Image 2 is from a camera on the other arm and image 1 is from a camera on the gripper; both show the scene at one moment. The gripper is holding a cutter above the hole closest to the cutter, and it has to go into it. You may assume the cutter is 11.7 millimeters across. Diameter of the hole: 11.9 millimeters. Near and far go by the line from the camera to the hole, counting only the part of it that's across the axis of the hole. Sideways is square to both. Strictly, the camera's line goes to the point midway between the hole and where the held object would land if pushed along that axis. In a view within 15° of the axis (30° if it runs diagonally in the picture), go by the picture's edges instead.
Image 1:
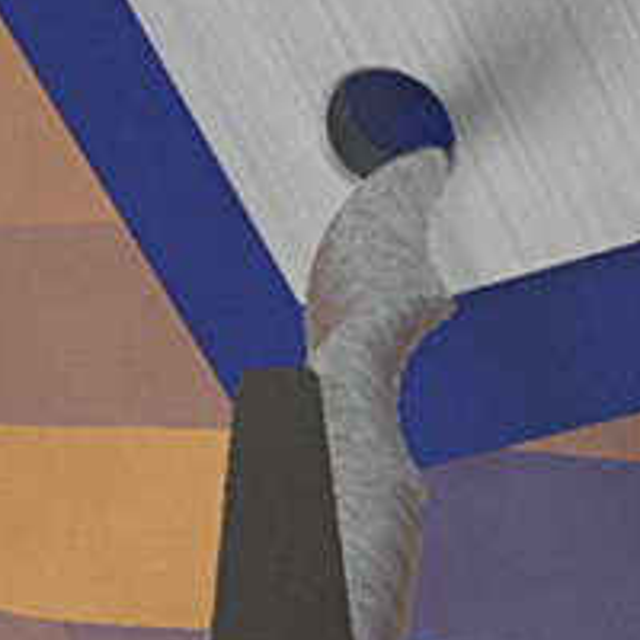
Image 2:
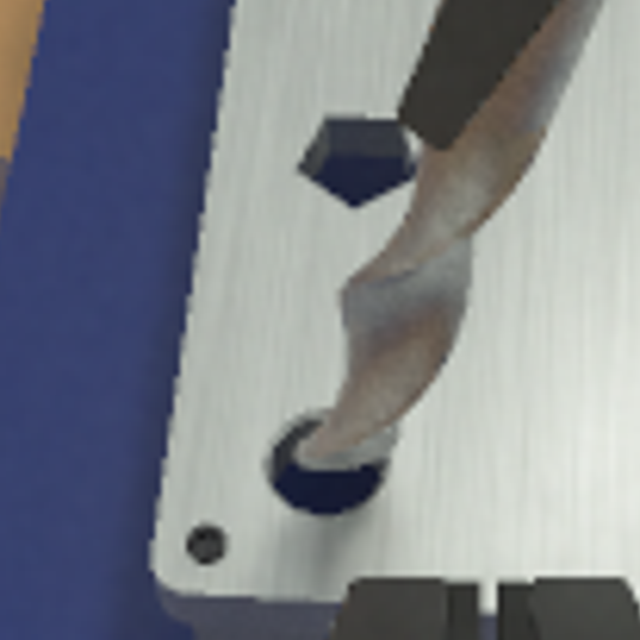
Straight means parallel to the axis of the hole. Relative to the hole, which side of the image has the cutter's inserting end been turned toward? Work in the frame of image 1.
Left
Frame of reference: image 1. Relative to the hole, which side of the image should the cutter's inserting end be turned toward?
Right
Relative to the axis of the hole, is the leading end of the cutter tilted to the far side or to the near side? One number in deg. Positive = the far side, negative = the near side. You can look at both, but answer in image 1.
12
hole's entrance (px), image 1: (387,134)
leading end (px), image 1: (402,200)
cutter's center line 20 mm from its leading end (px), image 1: (380,300)
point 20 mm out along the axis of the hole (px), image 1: (311,244)
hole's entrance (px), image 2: (326,462)
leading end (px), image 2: (347,445)
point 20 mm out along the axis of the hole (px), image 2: (317,345)
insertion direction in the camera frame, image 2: [-0.02, 0.50, 0.86]
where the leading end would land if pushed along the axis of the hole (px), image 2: (350,489)
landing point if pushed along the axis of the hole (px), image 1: (429,157)
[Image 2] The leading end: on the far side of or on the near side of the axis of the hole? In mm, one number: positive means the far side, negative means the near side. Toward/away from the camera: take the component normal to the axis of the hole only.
-3.5
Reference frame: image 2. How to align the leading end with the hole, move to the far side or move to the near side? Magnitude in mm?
3.5 mm to the far side
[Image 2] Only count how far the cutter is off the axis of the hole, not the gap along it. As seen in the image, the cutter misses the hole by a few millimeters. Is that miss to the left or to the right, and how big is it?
To the right, 2.3 mm
